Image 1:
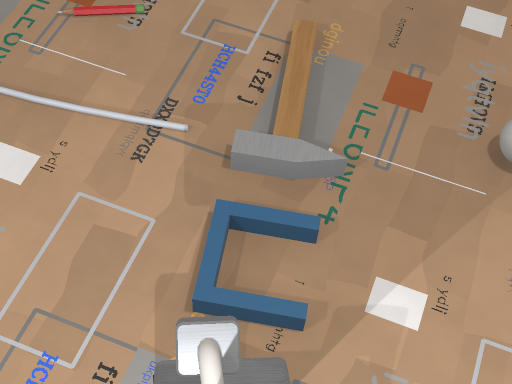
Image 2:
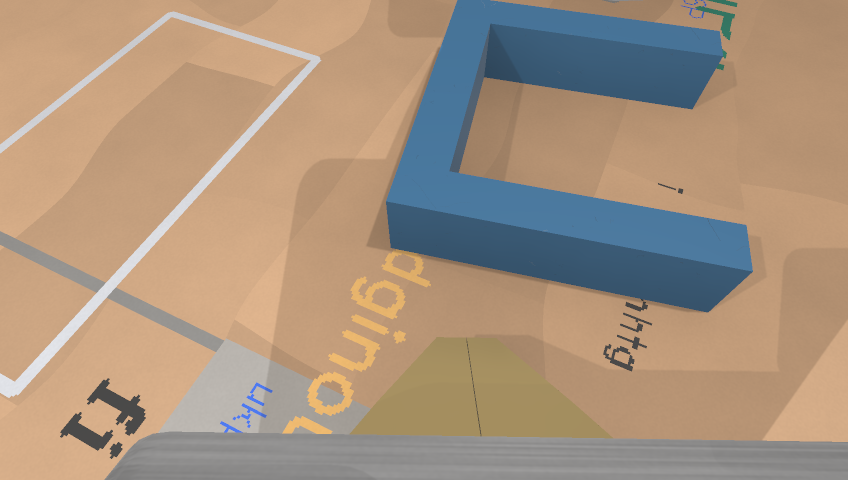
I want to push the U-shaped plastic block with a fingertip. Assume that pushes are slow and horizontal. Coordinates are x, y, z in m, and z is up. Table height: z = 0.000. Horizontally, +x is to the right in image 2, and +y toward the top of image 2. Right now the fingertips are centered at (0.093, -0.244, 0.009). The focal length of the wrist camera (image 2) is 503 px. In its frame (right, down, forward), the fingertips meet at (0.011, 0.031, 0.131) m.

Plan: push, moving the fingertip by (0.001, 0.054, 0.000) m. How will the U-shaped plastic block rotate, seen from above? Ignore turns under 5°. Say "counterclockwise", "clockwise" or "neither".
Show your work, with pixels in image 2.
The push goes from (465, 357) to (460, 194).
In image 2, it goes mostly up.
The center of mass is at (533, 126). Projected to the push's height, it's at (531, 133).
The push's line passes left of the center of mass.
Pushing up, left of the center of mass, turns it clockwise.
Answer: clockwise

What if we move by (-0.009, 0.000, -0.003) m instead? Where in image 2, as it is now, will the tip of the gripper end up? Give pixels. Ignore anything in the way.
(432, 362)

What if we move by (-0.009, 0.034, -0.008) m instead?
(429, 263)
